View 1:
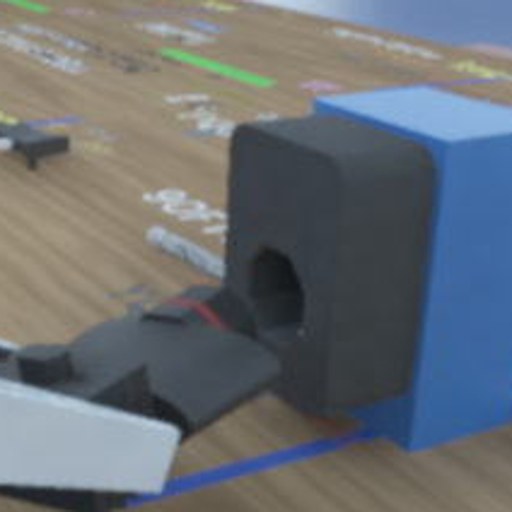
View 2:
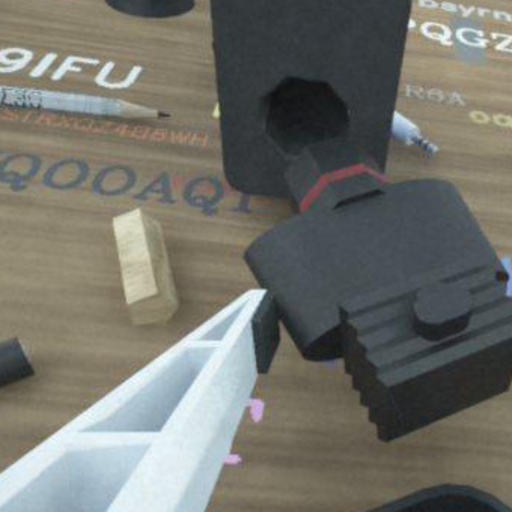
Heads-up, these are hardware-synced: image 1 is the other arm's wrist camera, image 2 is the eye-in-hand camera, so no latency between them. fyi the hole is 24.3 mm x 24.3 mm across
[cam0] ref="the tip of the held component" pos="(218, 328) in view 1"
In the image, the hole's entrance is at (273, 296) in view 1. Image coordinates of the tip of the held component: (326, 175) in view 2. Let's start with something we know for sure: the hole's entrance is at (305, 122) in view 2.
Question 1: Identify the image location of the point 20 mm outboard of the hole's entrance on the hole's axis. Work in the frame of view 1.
(209, 309)
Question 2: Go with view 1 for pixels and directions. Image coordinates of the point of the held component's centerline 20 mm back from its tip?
(173, 358)
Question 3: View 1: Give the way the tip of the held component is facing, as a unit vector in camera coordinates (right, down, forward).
[0.56, -0.36, 0.75]
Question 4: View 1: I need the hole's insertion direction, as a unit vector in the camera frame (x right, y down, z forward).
[0.86, -0.19, 0.47]
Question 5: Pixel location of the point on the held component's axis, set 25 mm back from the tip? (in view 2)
(364, 238)
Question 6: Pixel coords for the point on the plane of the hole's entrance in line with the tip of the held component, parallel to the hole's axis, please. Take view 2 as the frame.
(331, 132)
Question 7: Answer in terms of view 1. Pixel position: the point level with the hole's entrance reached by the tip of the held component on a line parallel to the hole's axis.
(290, 313)
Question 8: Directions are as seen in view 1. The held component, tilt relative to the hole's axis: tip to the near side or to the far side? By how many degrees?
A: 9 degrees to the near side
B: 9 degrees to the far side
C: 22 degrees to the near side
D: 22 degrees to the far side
D
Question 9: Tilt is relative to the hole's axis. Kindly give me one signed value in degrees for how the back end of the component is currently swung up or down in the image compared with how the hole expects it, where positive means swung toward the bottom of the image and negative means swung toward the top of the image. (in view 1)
+13°
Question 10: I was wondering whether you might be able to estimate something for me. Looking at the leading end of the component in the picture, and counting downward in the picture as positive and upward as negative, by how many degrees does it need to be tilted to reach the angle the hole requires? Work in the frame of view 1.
+13°
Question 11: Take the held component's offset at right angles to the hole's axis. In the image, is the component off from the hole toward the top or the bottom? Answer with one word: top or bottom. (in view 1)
bottom
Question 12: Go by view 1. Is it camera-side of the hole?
Yes.
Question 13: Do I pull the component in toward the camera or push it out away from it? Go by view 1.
Push it out away from the camera, 6.0 mm.
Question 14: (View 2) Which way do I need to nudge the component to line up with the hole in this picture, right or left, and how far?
Left, 7.7 mm
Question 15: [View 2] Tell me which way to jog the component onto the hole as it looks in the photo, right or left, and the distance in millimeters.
Left, 7.7 millimeters
